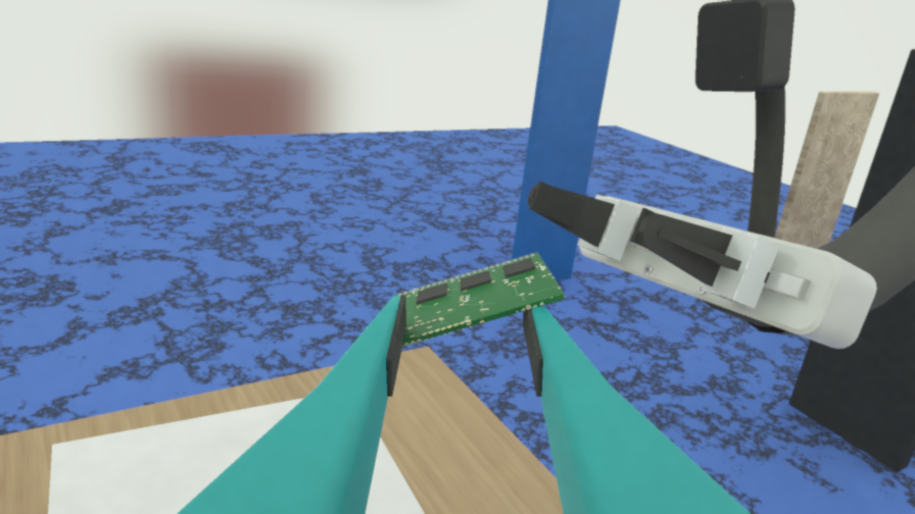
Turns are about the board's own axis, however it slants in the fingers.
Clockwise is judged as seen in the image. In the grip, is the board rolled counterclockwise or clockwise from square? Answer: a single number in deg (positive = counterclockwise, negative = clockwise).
17
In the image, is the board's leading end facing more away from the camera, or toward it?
away
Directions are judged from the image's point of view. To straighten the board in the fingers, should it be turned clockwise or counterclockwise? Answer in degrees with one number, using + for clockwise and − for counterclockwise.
17
